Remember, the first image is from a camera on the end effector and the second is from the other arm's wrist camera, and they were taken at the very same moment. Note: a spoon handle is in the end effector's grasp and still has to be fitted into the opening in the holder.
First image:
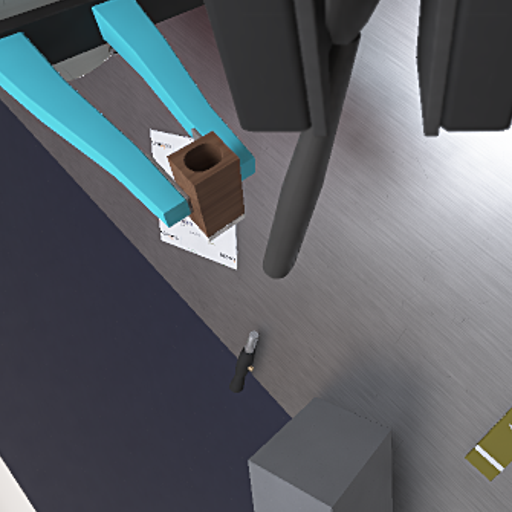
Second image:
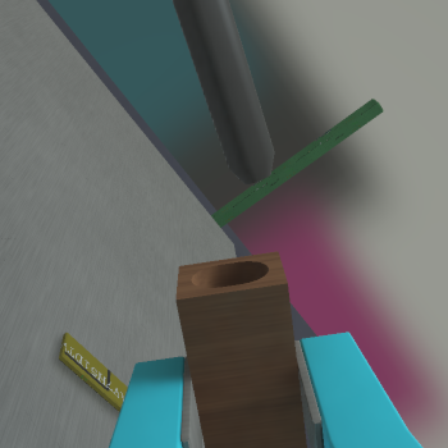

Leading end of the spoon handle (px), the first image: (277, 269)
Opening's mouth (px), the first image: (203, 157)
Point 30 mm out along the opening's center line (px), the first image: (188, 87)
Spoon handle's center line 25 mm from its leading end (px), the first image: (293, 217)
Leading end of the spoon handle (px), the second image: (257, 178)
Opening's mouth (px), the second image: (230, 274)
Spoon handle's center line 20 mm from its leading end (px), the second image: (227, 84)
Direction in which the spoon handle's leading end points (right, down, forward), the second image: [0.31, 0.85, 0.41]
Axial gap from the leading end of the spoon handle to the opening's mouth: 3.0 mm
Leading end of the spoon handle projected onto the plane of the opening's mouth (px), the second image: (259, 192)
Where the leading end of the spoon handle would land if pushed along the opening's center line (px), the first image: (277, 273)
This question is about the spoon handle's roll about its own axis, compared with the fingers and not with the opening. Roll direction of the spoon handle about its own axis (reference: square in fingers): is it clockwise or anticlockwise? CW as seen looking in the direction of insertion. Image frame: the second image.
Clockwise
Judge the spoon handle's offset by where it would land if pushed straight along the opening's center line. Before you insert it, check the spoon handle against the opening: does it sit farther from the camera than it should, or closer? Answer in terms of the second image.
Farther
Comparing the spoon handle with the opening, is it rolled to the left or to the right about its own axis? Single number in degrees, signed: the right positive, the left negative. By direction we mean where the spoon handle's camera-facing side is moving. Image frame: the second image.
20
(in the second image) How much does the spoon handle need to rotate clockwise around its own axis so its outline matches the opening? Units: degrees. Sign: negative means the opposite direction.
20
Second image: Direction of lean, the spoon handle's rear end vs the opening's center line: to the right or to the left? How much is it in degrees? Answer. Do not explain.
10° left
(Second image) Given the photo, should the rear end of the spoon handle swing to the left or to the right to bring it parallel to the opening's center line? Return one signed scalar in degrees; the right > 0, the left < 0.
10
